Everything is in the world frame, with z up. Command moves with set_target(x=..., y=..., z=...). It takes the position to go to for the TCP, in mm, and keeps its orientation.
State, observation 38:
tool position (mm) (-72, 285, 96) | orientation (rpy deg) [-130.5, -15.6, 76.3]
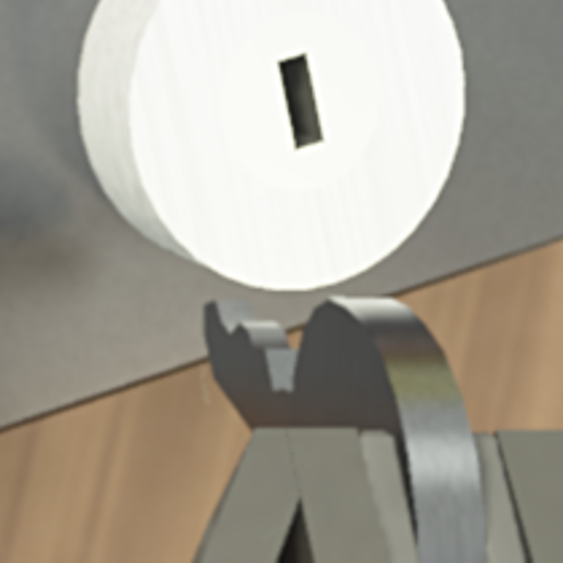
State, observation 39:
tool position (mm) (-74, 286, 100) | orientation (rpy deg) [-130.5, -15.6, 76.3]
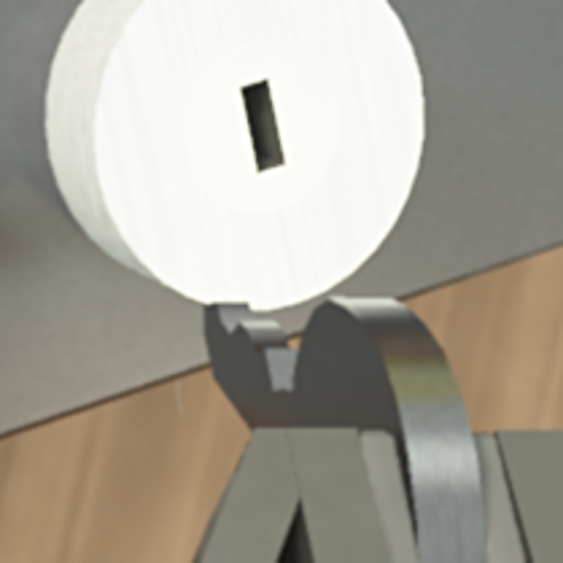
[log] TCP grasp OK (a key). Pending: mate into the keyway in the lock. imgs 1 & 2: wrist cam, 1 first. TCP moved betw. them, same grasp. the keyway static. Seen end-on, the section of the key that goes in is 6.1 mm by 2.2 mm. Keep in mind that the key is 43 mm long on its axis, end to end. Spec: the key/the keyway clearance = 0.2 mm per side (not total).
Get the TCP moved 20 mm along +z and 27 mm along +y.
set_target(x=-74, y=313, z=120)

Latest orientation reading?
[-130.5, -15.6, 76.3]

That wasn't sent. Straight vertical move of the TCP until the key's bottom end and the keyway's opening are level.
set_target(x=-74, y=286, z=94)
